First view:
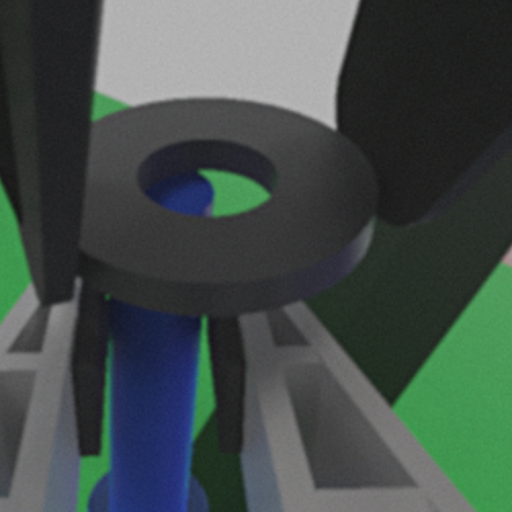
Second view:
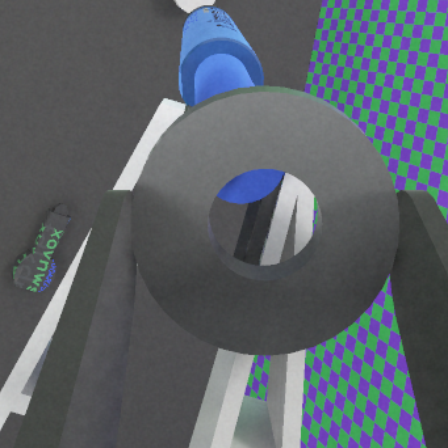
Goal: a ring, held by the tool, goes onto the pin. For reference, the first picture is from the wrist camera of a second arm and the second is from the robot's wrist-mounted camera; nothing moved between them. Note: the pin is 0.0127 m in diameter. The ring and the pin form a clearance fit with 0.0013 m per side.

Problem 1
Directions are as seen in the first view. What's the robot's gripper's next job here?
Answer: Swing the ring's tail end 2.8 degrees right, pivoting on its leading end. Move the ring 5.3 mm left and 5.6 mm farther from the camera. Then push it straight on.
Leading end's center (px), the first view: [206, 207]
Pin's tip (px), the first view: [161, 189]
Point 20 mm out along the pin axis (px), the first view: [168, 26]
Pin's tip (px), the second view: [242, 159]
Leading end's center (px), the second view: [263, 212]
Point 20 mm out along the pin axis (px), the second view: [255, 213]
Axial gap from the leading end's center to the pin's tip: 1.5 mm
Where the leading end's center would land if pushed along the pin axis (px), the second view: [262, 208]
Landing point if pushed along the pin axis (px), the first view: [205, 218]

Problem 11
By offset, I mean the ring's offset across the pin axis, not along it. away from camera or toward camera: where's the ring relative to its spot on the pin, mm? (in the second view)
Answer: away from camera, 7.6 mm

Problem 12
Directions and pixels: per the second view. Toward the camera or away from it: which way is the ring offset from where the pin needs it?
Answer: Away
